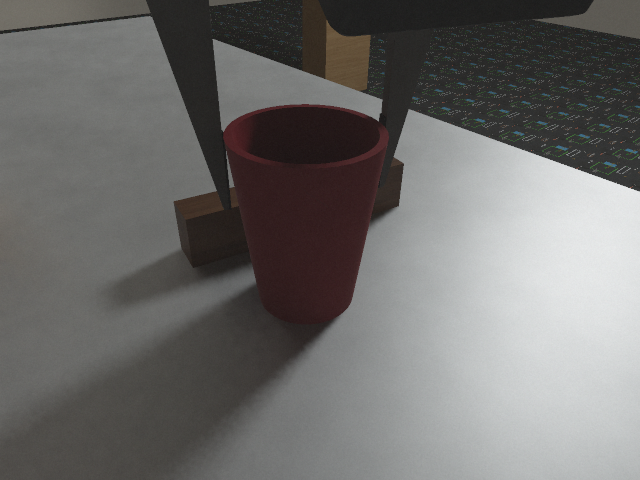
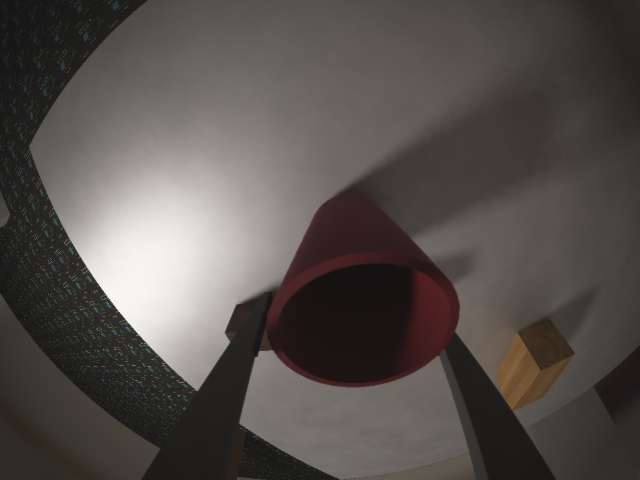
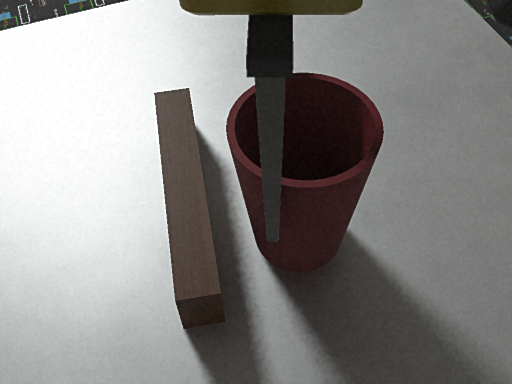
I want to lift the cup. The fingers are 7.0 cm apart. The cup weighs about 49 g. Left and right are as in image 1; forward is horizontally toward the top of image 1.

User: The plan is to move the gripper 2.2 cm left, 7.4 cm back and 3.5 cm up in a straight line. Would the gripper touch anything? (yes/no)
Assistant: yes
